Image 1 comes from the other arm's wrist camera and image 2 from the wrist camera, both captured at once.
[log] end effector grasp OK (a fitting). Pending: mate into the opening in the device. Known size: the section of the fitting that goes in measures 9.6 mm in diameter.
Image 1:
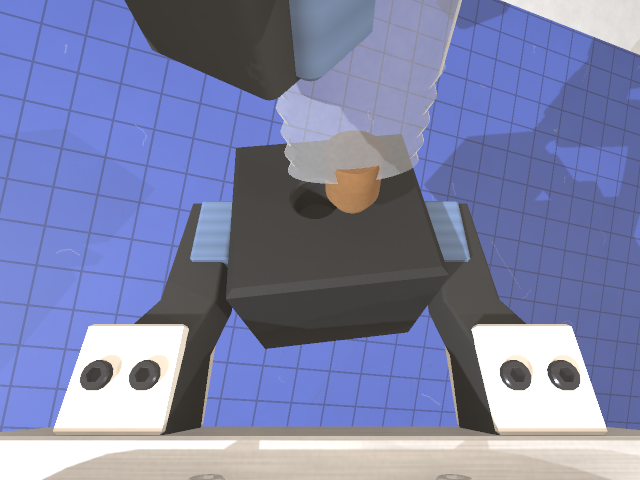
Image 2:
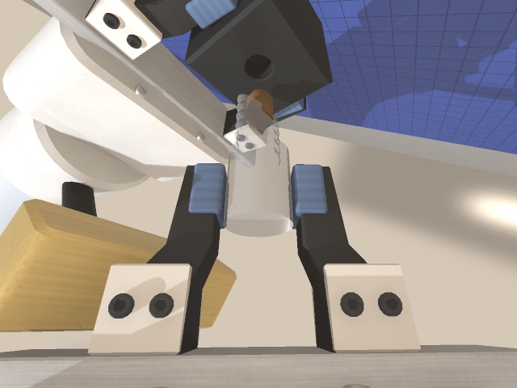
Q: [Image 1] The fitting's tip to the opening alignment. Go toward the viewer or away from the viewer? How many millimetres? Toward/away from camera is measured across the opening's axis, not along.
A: 4.1 mm away
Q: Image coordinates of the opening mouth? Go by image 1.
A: (315, 197)
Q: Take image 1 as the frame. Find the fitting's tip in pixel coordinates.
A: (351, 198)
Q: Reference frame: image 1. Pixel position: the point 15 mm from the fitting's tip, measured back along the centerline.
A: (355, 135)
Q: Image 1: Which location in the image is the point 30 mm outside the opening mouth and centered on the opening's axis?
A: (304, 52)
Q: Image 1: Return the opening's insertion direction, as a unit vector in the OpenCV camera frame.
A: [0.01, 0.54, 0.84]
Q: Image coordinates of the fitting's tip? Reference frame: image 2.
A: (259, 96)
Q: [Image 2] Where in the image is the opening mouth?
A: (259, 68)
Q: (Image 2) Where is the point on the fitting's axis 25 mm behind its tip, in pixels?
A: (259, 150)
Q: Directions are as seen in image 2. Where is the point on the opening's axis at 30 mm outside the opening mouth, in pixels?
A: (258, 134)
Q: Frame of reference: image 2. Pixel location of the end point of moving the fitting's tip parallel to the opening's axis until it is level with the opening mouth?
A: (259, 87)
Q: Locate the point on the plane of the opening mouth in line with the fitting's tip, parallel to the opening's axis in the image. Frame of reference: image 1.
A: (350, 213)
